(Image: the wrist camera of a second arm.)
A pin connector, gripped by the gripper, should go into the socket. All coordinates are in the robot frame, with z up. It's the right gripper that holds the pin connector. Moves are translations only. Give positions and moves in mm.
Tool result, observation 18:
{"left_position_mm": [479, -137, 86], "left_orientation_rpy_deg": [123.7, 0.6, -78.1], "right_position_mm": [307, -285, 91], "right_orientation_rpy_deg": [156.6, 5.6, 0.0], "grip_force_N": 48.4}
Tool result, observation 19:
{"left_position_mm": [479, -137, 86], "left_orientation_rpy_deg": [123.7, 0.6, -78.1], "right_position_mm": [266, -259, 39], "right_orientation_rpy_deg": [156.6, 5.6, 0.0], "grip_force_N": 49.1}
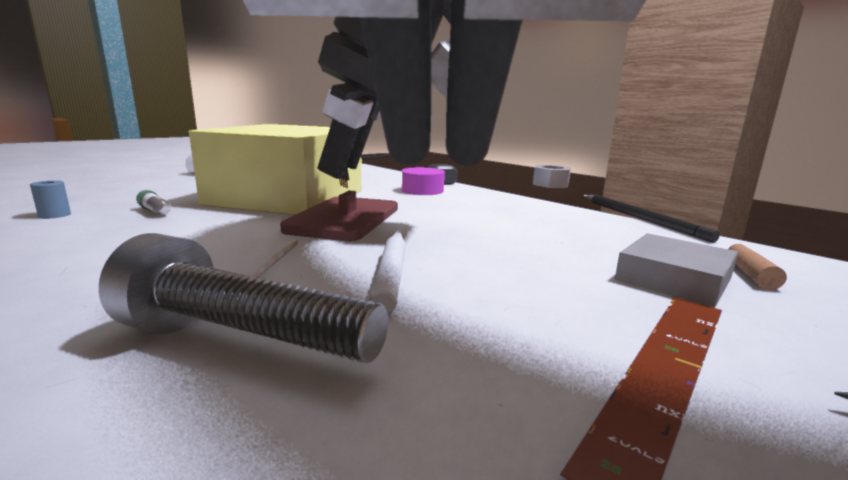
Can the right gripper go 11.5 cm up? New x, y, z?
[266, -259, 154]
